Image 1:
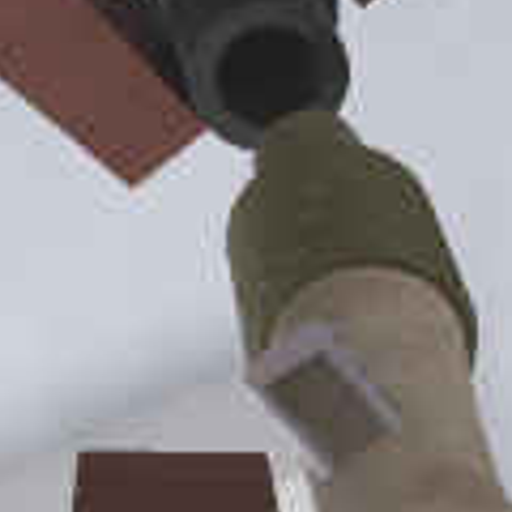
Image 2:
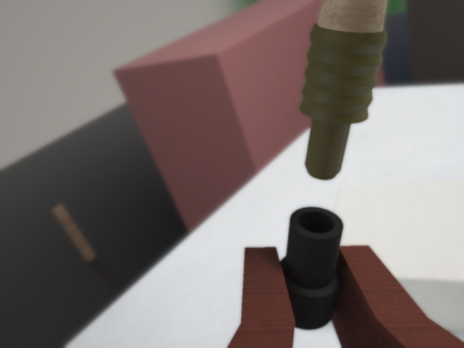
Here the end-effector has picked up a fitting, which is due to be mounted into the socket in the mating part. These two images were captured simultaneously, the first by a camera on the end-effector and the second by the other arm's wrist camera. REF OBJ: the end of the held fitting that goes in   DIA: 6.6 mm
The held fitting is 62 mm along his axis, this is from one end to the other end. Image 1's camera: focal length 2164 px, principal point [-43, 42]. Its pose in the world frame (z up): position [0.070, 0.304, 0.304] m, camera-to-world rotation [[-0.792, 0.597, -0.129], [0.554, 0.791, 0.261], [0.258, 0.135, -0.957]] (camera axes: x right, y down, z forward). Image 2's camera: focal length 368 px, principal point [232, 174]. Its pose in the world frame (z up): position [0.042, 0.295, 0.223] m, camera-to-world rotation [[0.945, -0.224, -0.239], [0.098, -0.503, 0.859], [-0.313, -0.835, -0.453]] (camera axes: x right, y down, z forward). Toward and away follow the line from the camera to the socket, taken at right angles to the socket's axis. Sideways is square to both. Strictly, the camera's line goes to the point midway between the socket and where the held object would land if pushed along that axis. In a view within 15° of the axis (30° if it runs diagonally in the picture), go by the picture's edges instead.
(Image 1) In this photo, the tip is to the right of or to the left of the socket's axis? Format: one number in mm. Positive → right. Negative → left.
0.4

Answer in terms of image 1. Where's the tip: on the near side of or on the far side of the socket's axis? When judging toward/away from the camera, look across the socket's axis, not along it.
far side

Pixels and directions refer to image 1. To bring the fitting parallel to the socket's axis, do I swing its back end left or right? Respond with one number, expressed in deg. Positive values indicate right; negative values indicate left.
2

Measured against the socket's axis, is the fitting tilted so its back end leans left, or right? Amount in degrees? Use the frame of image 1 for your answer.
left, 2°
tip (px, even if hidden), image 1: [305, 151]
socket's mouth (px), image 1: [269, 77]
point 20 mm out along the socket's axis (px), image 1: [316, 199]
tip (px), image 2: [321, 173]
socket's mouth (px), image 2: [316, 221]
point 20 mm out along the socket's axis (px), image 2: [330, 125]
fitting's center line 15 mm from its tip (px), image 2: [336, 93]
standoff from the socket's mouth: 10.0 mm
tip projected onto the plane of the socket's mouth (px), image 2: [314, 217]
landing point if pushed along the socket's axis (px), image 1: [282, 93]

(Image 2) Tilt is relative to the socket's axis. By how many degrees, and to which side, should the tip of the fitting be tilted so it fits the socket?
2° to the right

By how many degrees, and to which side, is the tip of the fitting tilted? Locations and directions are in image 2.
2° to the left
